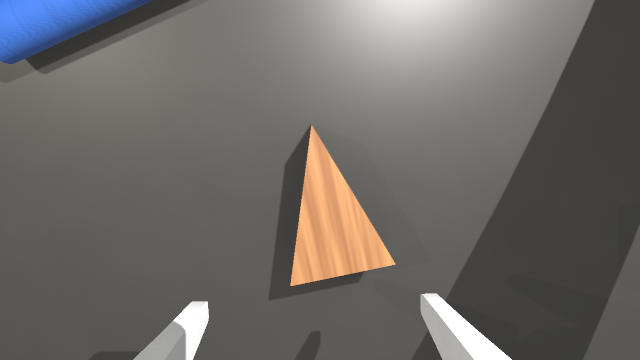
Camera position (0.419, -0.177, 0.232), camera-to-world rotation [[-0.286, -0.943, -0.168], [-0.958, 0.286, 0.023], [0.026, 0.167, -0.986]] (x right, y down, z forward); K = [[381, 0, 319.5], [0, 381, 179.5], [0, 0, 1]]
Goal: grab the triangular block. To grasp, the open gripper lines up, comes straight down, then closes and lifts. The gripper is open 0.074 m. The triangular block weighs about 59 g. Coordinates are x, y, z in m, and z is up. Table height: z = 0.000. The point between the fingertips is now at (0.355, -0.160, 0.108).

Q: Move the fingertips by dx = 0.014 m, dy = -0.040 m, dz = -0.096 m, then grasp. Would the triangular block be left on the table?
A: Yes

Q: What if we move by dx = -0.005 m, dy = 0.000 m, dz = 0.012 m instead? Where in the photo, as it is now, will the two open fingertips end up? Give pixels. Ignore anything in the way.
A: (203, 343) and (434, 334)
